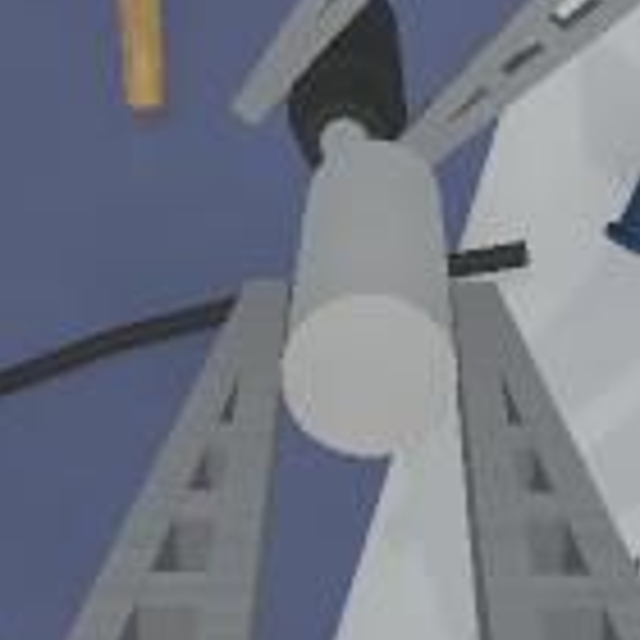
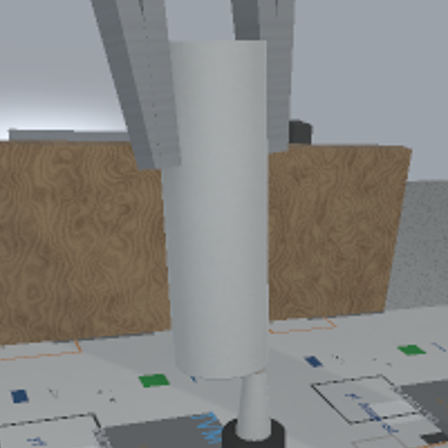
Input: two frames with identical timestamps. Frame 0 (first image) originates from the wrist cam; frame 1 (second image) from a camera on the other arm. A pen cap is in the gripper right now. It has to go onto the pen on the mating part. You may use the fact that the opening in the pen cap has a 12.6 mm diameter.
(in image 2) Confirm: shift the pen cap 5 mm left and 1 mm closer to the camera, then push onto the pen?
Not yet. That move goes the wrong way. Swing the pen cap's tail end 3° closer to the camera, pivoting on its leading end. Move the pen cap 5 mm right and 1 mm closer to the camera. Then push it straight on.
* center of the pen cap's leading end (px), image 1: x=374, y=201
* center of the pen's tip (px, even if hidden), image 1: x=342, y=166
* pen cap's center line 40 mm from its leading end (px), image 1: x=370, y=352
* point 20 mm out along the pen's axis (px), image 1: x=339, y=217
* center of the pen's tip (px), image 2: x=254, y=369
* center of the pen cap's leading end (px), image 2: x=221, y=361
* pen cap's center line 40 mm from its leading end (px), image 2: x=211, y=79
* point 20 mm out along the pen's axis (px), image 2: x=255, y=242
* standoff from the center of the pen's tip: 1 mm
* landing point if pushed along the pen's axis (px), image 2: x=221, y=367
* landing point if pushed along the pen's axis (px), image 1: x=374, y=198
